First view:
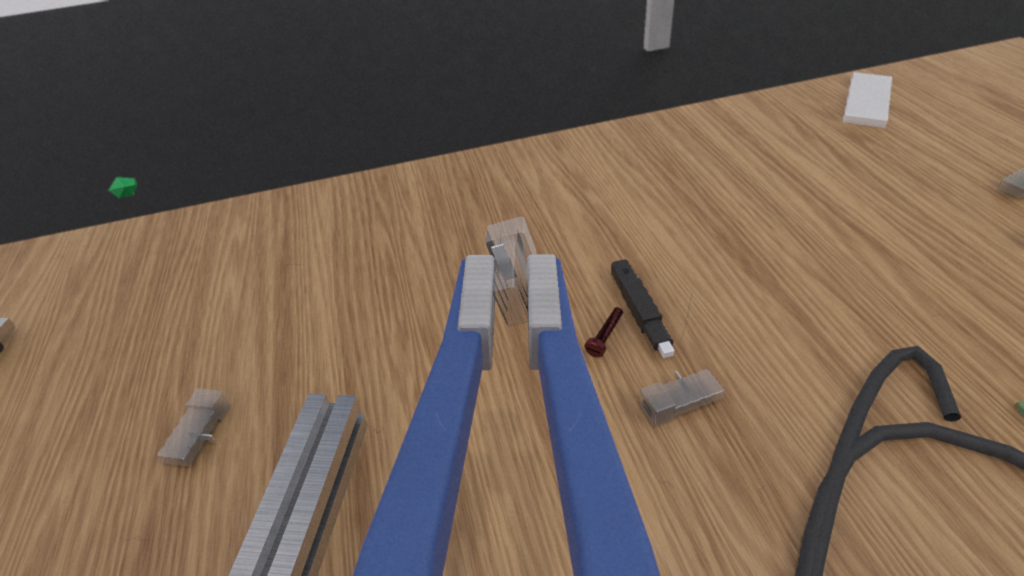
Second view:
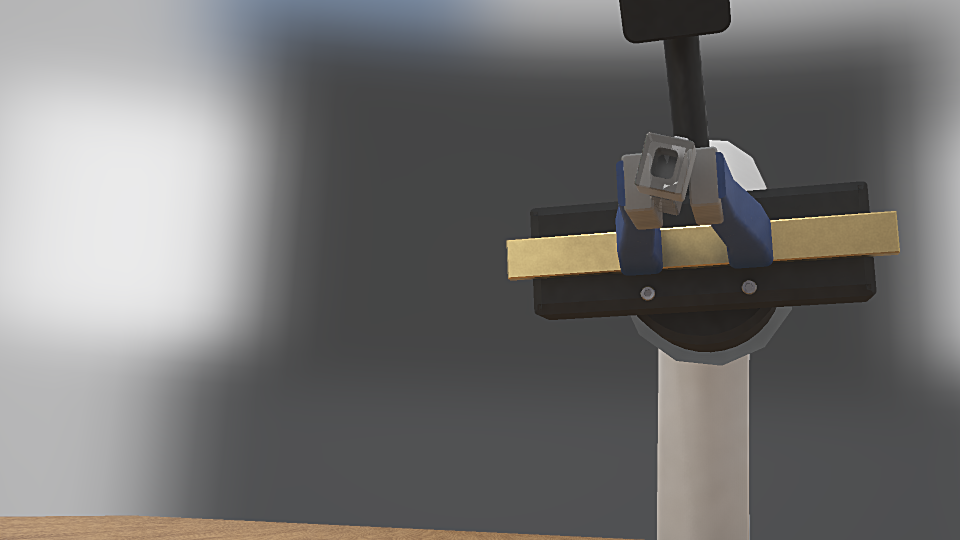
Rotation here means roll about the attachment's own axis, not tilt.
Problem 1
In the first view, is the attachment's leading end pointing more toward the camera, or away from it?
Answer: away
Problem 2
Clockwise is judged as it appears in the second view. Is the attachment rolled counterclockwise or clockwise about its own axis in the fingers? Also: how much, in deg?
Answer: clockwise, 17°
